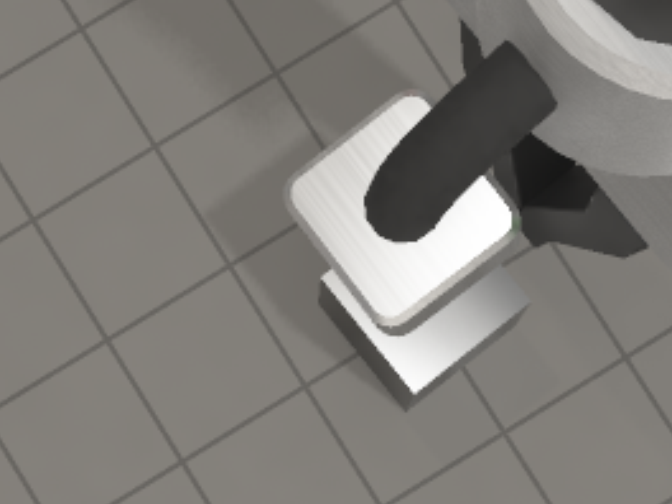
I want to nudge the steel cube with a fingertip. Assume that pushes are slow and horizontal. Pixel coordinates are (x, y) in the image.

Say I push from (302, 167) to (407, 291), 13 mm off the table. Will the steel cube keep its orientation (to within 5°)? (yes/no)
yes
